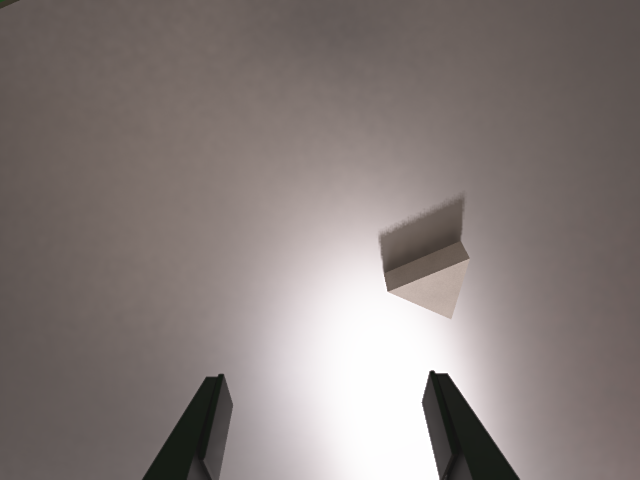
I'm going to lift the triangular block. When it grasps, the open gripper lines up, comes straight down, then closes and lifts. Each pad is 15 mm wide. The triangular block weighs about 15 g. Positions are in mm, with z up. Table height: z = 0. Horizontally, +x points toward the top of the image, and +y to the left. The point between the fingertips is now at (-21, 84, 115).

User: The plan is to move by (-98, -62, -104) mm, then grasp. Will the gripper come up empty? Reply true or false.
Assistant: true

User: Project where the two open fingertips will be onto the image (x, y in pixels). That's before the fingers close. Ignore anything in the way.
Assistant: (378, 327) and (458, 325)

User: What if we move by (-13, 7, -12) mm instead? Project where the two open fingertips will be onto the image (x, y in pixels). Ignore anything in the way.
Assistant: (219, 378) and (385, 375)

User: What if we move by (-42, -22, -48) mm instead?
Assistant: (313, 342) and (432, 340)

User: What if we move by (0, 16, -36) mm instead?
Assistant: (203, 293) and (354, 291)

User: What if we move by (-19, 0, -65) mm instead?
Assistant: (263, 277) and (383, 275)
